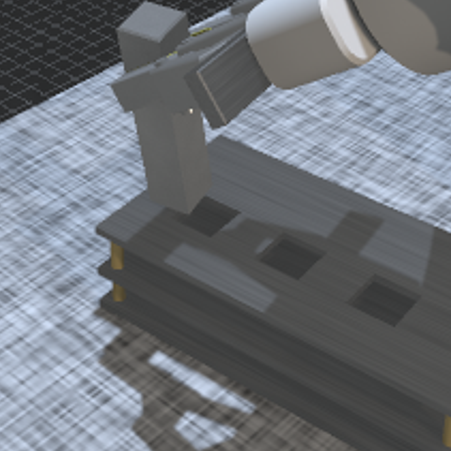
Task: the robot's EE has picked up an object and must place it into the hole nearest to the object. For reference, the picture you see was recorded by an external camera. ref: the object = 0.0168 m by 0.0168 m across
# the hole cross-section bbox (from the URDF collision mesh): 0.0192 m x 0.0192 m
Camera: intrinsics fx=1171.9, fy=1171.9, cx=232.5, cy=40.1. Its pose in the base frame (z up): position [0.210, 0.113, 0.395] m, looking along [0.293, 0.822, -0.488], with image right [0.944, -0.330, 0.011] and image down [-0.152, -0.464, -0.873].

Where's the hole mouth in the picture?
[205, 215]

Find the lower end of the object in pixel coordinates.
[181, 194]

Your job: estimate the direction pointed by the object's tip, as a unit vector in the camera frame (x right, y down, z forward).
[0.10, 0.78, 0.62]

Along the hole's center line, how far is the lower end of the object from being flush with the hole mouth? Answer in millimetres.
10.7 mm

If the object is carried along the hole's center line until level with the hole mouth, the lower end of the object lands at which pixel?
[182, 217]

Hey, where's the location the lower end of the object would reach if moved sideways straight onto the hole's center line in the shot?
[205, 192]

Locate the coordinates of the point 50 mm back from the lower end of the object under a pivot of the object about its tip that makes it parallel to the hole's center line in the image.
[180, 79]

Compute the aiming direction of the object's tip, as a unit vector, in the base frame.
[0.15, 0.12, -0.98]

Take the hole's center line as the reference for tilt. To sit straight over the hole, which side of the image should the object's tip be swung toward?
Left

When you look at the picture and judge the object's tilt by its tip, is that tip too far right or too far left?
The tip is too far right.

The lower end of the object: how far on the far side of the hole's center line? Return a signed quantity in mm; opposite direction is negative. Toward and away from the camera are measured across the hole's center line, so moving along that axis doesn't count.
-1.1

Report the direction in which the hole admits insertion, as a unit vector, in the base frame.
[0.00, 0.00, -1.00]

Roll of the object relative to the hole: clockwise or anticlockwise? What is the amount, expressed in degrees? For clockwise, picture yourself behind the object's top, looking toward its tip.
anticlockwise, 6 deg

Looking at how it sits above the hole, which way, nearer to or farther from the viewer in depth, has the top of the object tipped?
Toward the viewer
